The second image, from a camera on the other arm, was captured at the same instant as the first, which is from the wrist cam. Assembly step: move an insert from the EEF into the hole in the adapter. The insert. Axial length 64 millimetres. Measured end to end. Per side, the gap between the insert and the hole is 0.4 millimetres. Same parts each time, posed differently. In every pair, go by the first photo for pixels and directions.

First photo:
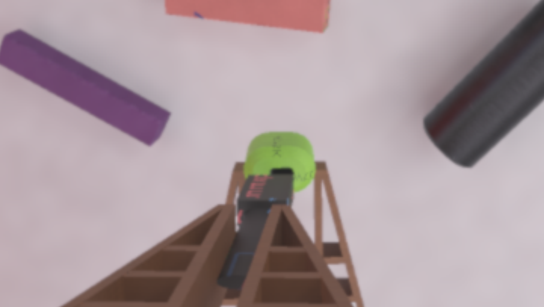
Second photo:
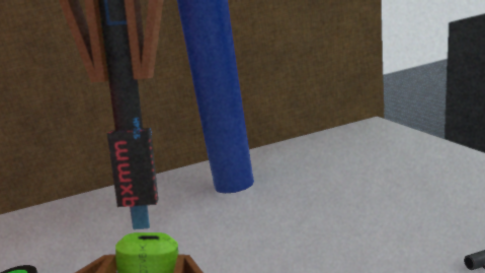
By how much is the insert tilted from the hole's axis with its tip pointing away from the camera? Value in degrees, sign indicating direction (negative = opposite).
3

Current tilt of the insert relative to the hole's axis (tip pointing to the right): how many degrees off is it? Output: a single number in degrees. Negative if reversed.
4

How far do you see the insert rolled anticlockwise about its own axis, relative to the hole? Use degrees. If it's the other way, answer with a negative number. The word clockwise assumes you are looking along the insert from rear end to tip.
0

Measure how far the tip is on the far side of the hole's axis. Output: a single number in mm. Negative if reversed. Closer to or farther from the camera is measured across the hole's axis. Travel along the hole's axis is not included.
0.4
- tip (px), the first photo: (274,177)
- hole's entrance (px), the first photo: (281,173)

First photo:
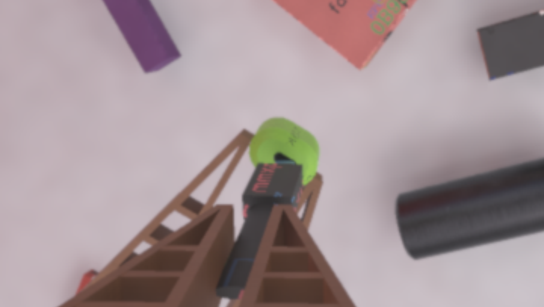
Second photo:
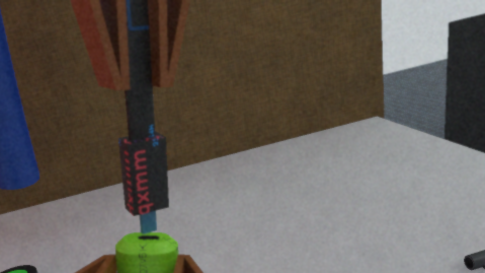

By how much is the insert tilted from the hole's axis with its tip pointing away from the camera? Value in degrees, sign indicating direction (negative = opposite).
-6

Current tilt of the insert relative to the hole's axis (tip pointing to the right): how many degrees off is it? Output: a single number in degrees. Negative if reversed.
1

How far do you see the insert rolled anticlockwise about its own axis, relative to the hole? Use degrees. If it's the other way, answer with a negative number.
31

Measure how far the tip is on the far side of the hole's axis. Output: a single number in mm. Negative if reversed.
0.1
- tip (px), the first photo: (284,164)
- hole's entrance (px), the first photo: (284,161)

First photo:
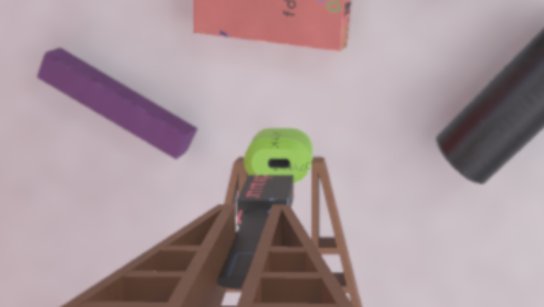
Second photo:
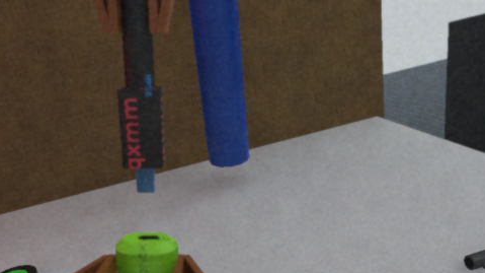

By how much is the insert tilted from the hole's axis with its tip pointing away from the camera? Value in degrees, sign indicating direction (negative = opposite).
0

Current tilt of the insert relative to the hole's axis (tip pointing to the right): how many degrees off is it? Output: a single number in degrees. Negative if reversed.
0

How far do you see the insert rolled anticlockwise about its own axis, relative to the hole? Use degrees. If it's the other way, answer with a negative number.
0

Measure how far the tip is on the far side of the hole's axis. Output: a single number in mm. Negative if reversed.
0.0
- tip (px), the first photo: (274,177)
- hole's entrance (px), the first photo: (279,163)

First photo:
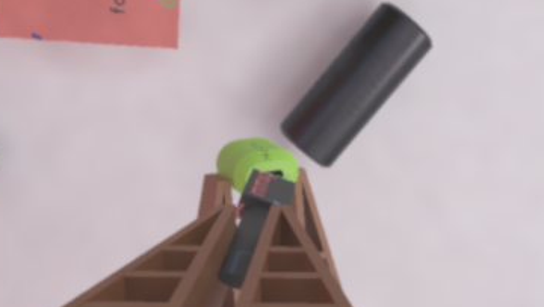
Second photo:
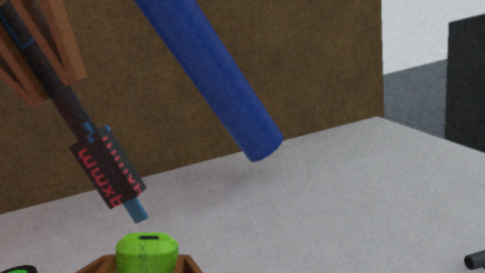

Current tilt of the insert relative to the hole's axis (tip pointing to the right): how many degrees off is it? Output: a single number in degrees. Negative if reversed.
29

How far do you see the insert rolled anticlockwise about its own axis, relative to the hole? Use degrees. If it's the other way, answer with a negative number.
-19

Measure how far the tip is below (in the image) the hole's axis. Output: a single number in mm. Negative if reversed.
-1.3
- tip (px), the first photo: (273,177)
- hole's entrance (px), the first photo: (272,176)
